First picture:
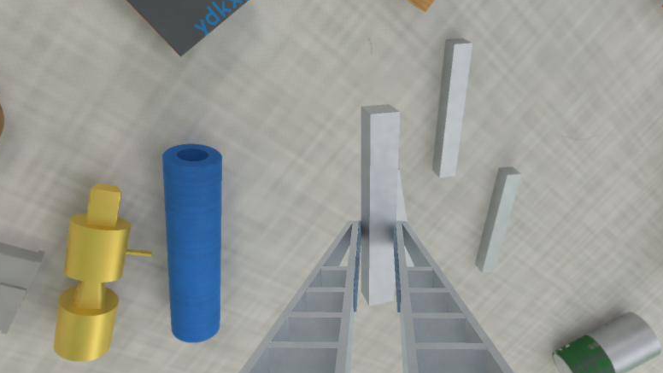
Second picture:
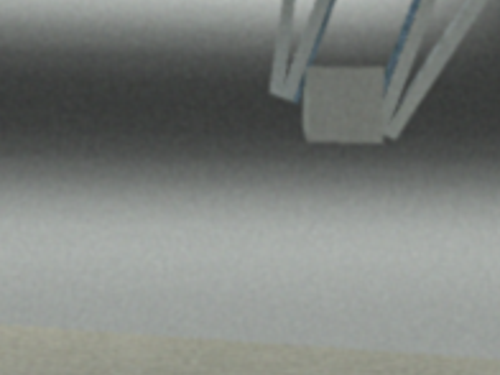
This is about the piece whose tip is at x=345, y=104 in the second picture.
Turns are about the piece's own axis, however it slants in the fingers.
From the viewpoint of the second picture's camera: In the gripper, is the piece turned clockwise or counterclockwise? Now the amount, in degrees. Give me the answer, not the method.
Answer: 20 degrees counterclockwise
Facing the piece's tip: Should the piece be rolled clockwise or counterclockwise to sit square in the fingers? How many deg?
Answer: 20 degrees clockwise
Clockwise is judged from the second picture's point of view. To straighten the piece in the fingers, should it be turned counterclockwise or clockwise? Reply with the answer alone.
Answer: clockwise
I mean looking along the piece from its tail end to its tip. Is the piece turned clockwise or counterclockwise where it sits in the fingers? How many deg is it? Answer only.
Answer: 20 degrees clockwise
